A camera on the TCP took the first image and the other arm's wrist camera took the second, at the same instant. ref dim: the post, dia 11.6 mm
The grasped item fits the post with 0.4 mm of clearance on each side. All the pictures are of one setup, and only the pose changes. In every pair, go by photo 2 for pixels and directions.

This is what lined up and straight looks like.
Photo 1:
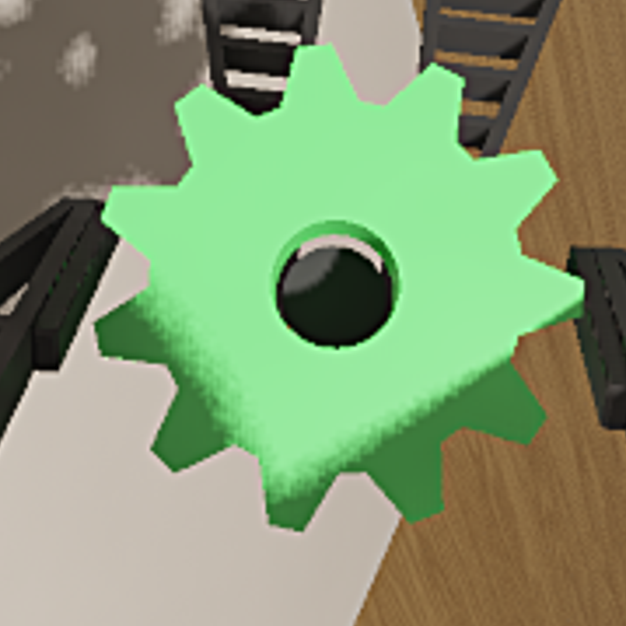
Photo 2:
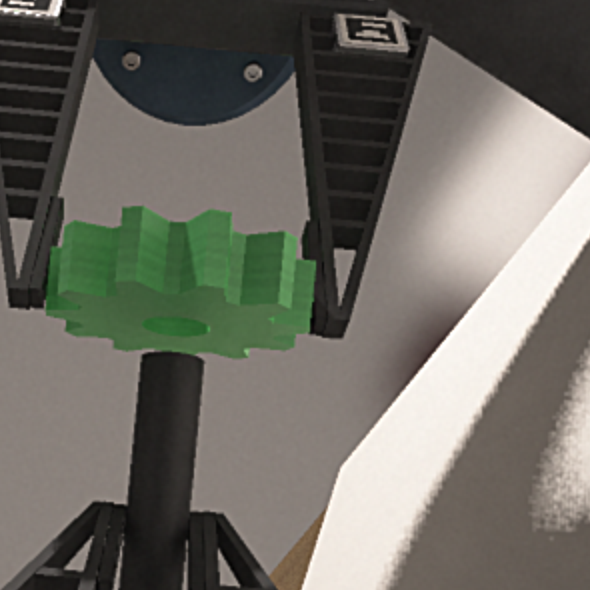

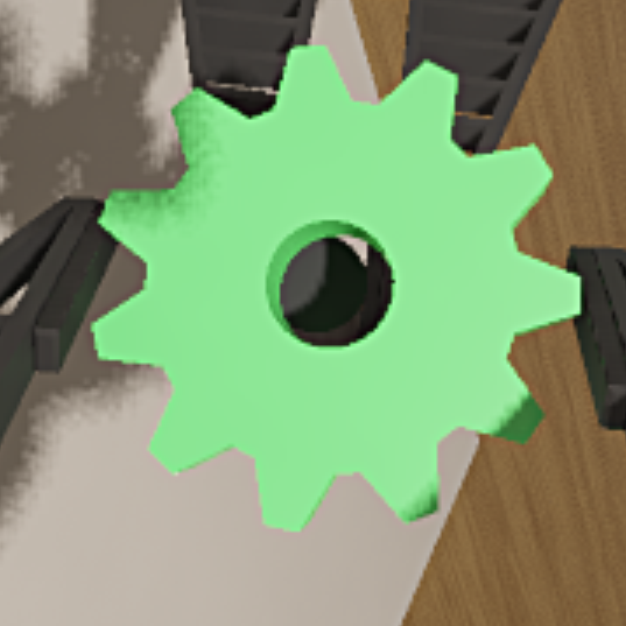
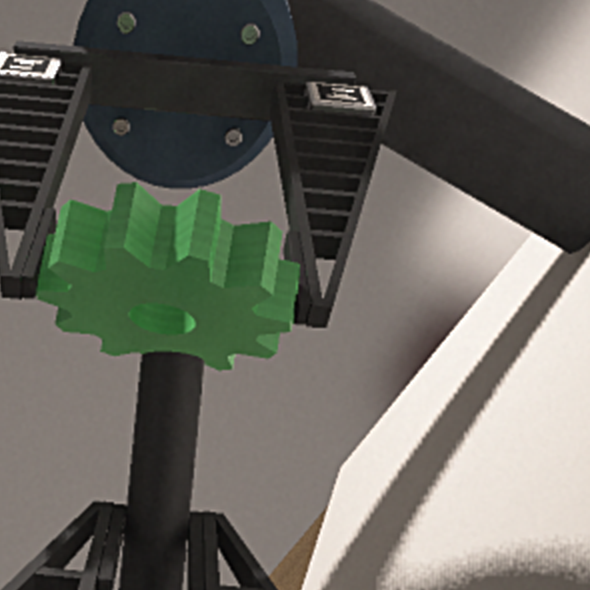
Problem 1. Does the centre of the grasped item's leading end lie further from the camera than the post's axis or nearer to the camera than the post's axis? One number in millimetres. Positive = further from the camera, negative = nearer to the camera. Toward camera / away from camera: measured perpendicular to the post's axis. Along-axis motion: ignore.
2.9
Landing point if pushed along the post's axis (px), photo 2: (157, 361)
